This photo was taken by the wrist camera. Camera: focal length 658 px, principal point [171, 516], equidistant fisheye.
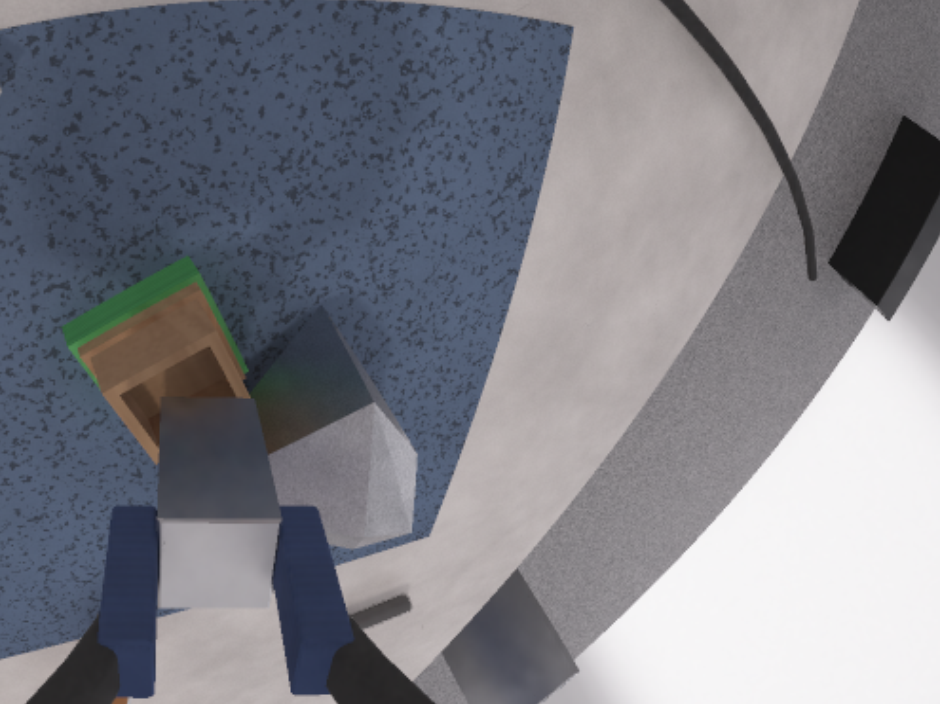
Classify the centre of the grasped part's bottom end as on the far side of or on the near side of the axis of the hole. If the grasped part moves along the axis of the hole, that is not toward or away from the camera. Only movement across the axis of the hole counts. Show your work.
Tip at [205, 436], hole at [184, 402]
Gap along the axis ≈ 9.3 mm
Pushed straight in, it lands at [195, 413]
Its miss has a component of 15.1 px to the far side
Scale that way ≈ 2.71 px/mm
Offset = 15.1 / 2.71 = 5.6 mm
=> far side
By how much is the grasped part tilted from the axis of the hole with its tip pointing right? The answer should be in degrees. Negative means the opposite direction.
10
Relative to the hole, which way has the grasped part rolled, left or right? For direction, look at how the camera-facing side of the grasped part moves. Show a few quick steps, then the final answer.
Across its tip, its midline runs from [162, 436] to [248, 437]
Matched to the hole, that would run from [167, 452] to [245, 420]
So it's rolled about 27° right
=> right
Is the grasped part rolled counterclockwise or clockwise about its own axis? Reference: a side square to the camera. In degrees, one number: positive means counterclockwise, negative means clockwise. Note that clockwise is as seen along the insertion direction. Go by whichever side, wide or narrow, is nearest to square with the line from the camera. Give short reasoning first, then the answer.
Across its tip, its midline runs from [162, 436] to [248, 437]
Square to the camera, that would run from [163, 440] to [248, 433]
So it's rolled about 7° clockwise
=> -7
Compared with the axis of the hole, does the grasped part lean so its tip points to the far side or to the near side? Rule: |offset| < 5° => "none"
far side
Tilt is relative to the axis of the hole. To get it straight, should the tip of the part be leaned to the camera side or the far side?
Lean it 18° to the camera side.
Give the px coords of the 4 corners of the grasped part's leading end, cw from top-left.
[163, 397], [251, 399], [245, 473], [162, 472]
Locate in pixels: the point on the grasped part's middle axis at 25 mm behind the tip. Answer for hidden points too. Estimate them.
[210, 492]
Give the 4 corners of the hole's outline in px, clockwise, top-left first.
[119, 395], [209, 345], [243, 408], [161, 452]
